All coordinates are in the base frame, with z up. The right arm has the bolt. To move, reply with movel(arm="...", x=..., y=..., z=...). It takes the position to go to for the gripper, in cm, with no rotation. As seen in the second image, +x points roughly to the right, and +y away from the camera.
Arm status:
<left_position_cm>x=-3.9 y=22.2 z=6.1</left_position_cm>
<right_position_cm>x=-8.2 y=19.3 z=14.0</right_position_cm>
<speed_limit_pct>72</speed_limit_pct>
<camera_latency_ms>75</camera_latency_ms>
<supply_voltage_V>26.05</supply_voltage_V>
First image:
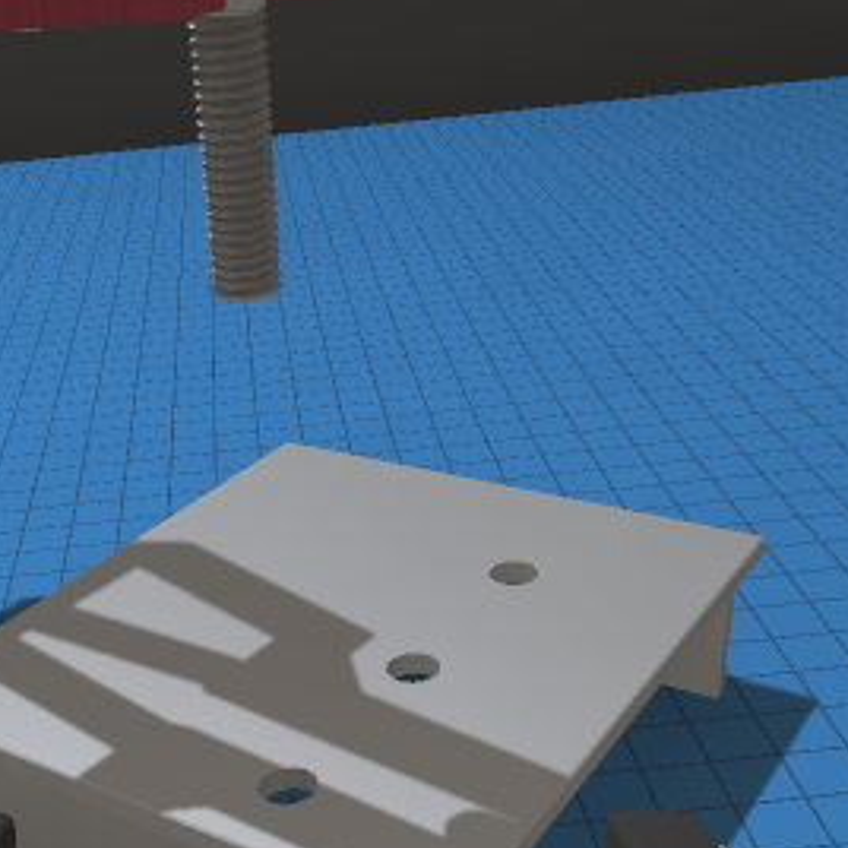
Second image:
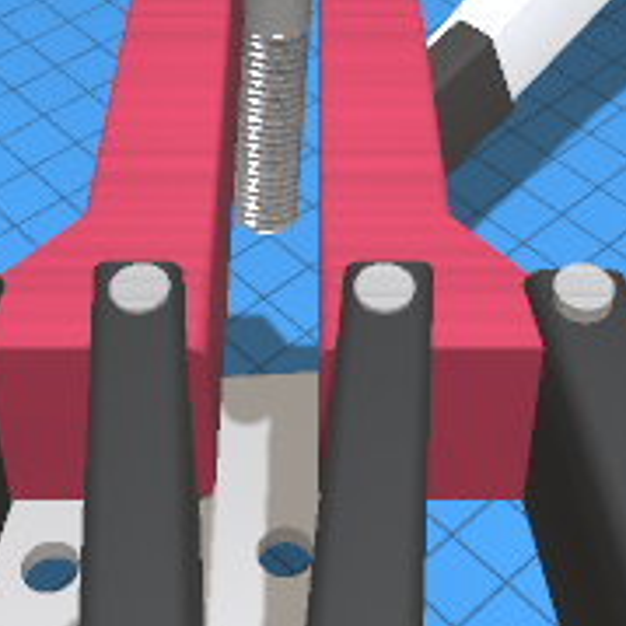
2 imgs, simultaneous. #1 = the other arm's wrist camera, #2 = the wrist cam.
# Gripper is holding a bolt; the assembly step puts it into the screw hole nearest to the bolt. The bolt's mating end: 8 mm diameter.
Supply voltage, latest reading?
26.05 V

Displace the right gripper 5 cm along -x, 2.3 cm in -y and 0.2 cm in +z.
movel(arm="right", x=-13.2, y=17.0, z=14.2)

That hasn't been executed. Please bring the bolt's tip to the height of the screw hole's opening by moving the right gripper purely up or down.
movel(arm="right", x=-8.2, y=19.3, z=7.1)
